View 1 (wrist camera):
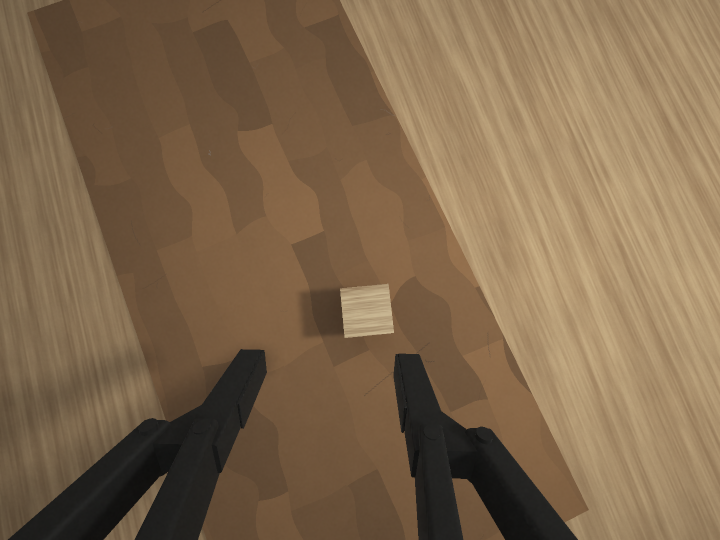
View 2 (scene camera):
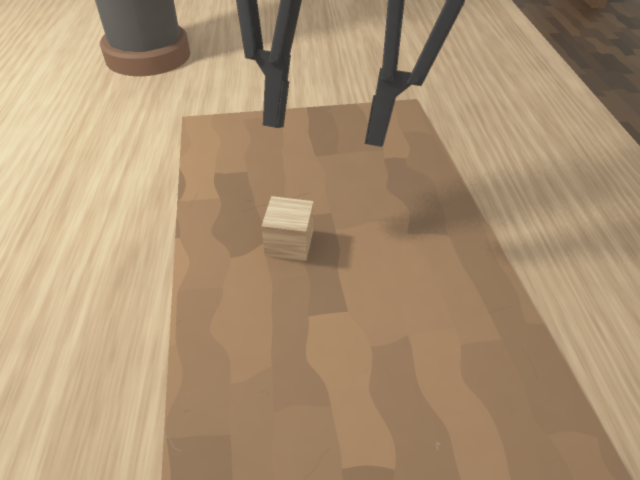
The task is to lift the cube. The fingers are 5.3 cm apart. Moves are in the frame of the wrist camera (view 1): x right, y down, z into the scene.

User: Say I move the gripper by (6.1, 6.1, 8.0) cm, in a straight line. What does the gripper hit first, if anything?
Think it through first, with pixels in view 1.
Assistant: Path of the gripper's tip: (330, 363) to (432, 417)
Height above the table: 7.8 cm to -0.8 cm
After 10.4 cm, a finger hits the table at (368, 419).
Answer: The table
